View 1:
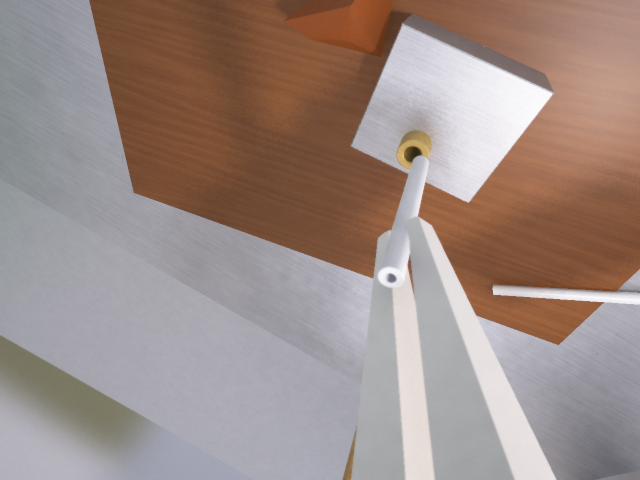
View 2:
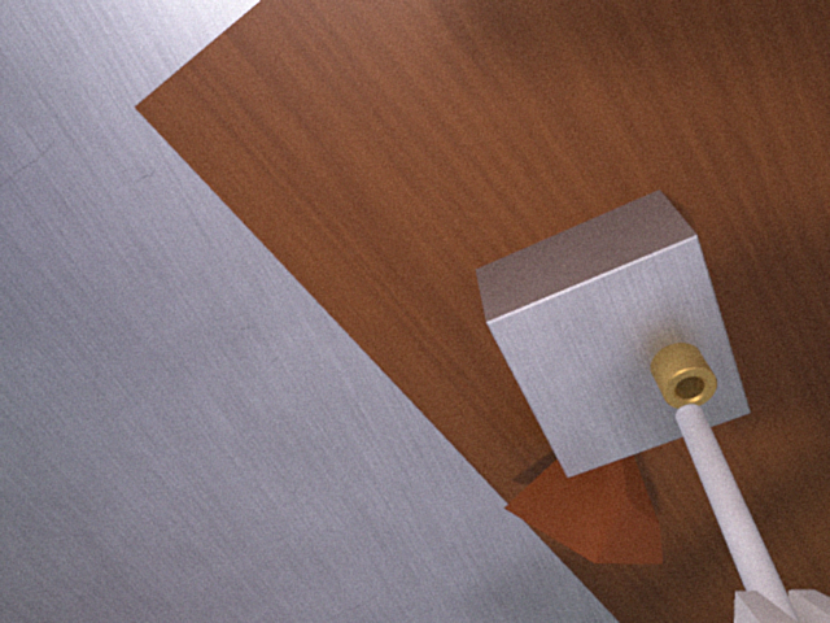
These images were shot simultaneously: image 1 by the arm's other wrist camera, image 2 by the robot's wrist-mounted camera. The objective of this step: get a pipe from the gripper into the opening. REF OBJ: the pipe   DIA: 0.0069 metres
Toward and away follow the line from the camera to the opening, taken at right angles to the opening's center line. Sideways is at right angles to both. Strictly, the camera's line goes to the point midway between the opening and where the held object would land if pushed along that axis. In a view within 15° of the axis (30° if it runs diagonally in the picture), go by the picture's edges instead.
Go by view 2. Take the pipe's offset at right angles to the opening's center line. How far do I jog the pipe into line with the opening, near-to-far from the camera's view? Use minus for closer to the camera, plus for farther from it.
+4.2 mm
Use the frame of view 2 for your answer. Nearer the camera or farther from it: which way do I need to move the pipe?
Farther from it.
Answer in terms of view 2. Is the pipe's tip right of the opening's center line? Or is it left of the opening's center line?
Left
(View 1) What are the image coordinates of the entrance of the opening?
(412, 155)
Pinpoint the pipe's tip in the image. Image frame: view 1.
(420, 163)
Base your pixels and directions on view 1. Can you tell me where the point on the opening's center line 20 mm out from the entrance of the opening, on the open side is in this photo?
(405, 175)
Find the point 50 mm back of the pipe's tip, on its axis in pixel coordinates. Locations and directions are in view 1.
(405, 222)
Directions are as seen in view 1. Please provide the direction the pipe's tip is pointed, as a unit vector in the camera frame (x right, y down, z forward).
[0.32, -0.55, 0.77]
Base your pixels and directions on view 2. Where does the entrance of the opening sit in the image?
(690, 389)
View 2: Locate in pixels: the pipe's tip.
(689, 414)
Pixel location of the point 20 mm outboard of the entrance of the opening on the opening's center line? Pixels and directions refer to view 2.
(719, 439)
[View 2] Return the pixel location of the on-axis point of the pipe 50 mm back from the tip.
(763, 584)
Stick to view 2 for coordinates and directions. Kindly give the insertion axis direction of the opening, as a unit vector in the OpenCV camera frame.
[-0.03, -0.54, 0.84]
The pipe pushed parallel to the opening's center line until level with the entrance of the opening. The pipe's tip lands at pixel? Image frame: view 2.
(673, 385)
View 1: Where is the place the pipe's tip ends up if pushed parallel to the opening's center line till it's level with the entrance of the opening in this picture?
(423, 151)
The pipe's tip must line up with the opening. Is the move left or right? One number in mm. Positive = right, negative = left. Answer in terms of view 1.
-4.5
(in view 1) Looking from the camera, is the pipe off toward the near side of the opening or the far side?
Near side
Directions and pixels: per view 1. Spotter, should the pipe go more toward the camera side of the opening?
No
